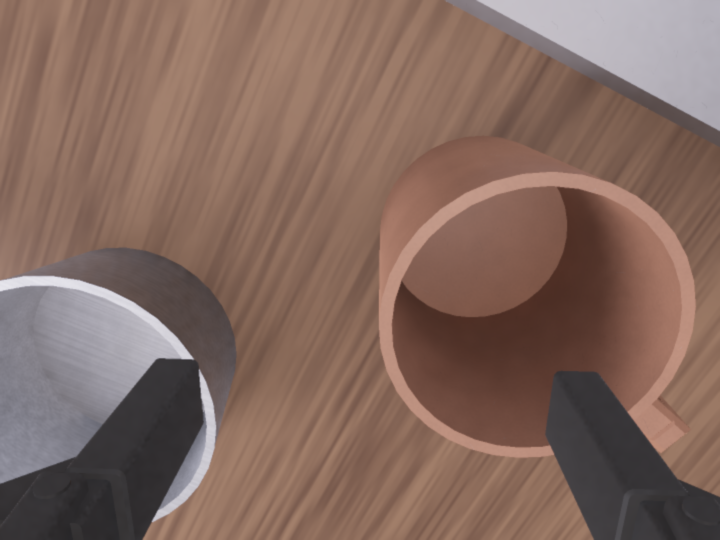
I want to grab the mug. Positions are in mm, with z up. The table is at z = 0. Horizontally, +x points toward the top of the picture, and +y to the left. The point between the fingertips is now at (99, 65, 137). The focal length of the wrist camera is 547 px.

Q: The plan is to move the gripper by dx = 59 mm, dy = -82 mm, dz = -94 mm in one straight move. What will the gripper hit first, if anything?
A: The mug

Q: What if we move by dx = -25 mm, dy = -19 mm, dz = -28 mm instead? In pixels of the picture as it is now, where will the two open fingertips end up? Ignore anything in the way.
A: (310, 420) and (578, 429)

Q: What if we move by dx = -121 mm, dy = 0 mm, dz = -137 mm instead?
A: (306, 455) and (445, 460)

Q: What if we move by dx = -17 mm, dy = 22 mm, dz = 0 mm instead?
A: (108, 457) and (435, 469)
